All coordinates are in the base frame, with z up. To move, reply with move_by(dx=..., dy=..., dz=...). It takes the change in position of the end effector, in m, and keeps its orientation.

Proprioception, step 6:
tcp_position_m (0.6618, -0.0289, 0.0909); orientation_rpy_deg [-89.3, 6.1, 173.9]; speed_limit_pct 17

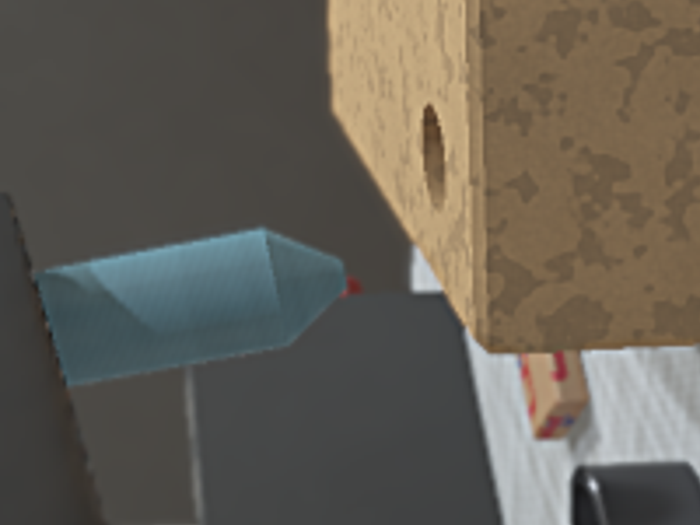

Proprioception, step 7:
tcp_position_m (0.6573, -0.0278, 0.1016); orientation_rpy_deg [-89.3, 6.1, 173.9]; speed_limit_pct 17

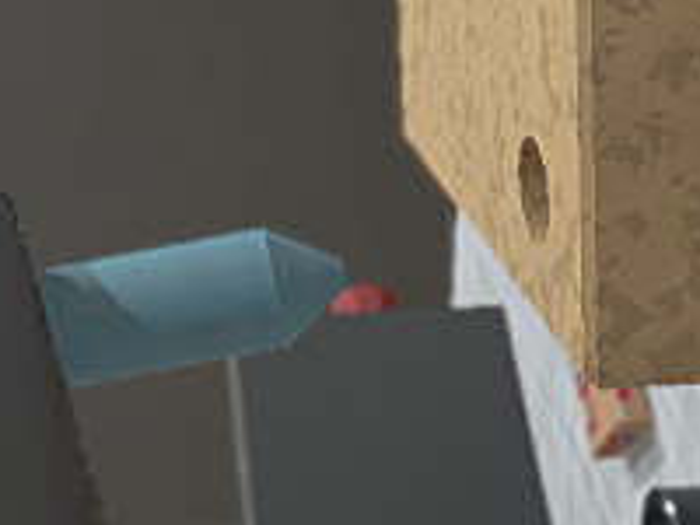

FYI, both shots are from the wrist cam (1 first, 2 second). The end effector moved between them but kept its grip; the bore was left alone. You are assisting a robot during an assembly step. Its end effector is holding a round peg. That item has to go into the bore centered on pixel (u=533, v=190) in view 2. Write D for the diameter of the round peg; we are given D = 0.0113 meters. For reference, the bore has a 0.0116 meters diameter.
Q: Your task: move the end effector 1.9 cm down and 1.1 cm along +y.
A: move_by(dx=0.0000, dy=0.0110, dz=-0.0190)
